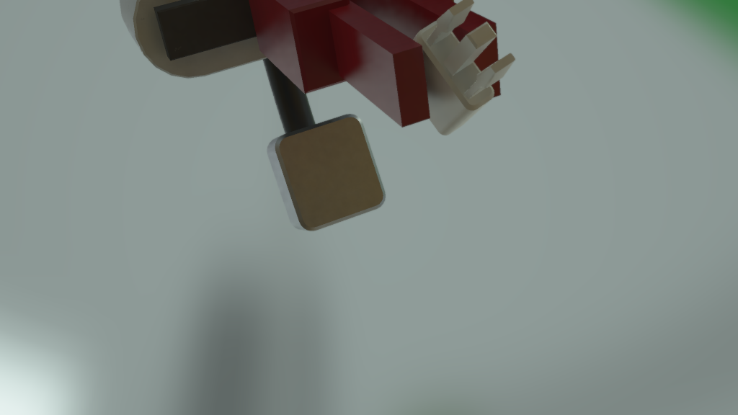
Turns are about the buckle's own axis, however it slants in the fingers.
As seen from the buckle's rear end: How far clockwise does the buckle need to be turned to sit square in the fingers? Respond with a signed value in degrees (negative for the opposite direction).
-14.7
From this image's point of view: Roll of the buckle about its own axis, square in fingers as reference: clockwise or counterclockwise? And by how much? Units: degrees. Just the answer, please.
14.7° counterclockwise
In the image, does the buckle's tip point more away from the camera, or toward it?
Toward
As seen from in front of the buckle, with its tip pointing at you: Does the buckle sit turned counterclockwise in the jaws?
Yes
